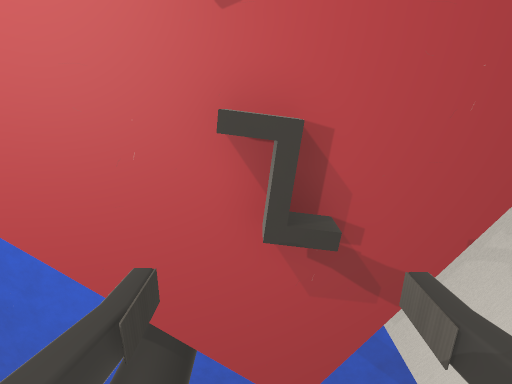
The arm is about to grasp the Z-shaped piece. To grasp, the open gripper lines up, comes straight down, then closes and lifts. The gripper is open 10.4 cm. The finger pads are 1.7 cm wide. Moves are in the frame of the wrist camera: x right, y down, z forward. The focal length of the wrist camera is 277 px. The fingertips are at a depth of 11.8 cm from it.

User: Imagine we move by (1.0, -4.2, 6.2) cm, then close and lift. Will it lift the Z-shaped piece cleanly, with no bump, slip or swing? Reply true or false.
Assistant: false

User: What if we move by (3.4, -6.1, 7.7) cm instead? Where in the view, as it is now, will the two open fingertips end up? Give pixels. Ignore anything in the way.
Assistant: (245, 162) and (393, 164)

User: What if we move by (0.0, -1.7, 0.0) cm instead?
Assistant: (158, 244) and (402, 248)

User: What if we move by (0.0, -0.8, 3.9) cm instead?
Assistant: (182, 248) and (366, 251)

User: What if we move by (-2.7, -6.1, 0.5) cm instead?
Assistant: (102, 144) and (335, 146)

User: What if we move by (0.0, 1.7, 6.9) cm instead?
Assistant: (194, 276) and (348, 278)

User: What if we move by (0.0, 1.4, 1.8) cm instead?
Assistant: (170, 302) and (383, 305)

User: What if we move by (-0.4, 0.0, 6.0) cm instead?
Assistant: (185, 253) and (346, 256)

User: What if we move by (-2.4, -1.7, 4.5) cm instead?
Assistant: (145, 230) and (321, 232)
